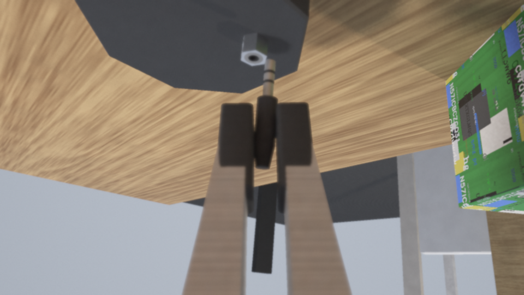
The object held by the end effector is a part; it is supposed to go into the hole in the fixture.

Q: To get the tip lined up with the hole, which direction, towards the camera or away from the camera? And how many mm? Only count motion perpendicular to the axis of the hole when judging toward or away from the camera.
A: Away, 5 mm
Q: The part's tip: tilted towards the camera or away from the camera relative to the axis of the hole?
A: Towards
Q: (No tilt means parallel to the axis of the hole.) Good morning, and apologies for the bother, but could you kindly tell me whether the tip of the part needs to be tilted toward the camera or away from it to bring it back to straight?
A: Away
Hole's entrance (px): [253, 58]
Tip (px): [270, 60]
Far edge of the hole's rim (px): [253, 61]
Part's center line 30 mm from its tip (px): [264, 146]
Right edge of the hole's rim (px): [259, 58]
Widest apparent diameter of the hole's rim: 11 px
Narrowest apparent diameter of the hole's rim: 6 px
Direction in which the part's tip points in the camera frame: [0.07, -0.96, 0.26]
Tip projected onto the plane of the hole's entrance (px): [271, 51]
